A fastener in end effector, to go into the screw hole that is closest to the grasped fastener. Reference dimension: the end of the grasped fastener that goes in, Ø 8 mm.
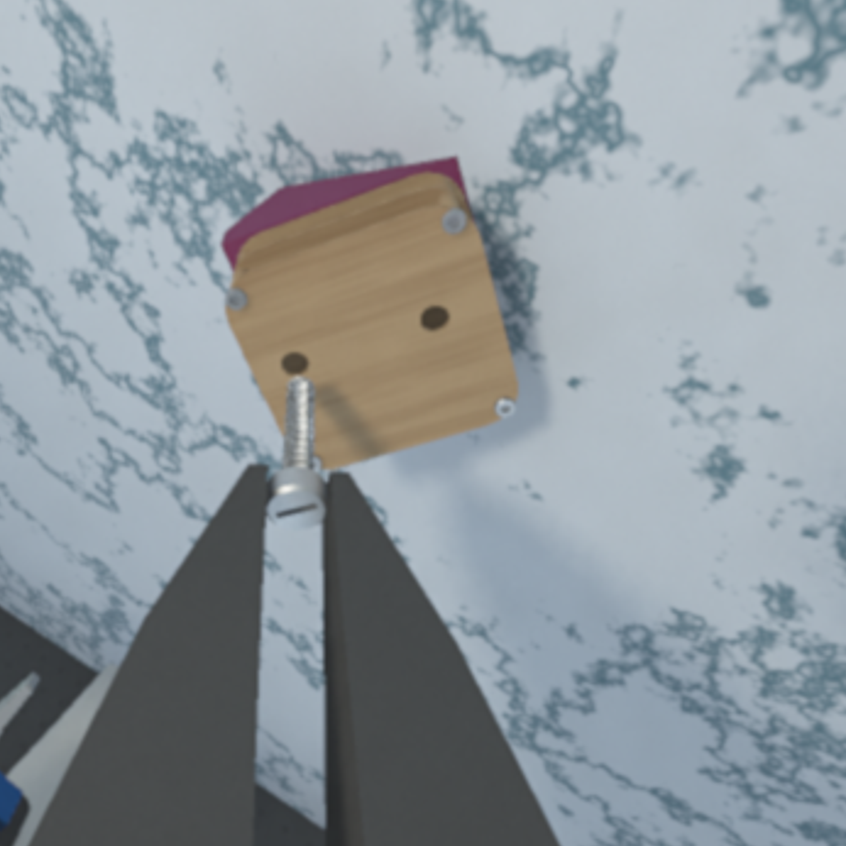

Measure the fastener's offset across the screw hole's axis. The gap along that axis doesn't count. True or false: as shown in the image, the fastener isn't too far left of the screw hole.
True

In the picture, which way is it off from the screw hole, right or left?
right

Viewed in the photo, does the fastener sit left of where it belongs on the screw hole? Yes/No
No

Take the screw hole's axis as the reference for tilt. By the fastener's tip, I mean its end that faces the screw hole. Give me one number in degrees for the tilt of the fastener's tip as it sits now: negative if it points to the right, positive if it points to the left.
+2°

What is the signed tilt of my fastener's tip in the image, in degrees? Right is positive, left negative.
-2°

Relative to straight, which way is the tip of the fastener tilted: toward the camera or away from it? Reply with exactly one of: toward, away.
toward

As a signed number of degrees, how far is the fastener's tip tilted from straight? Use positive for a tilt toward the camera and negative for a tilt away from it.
+6°
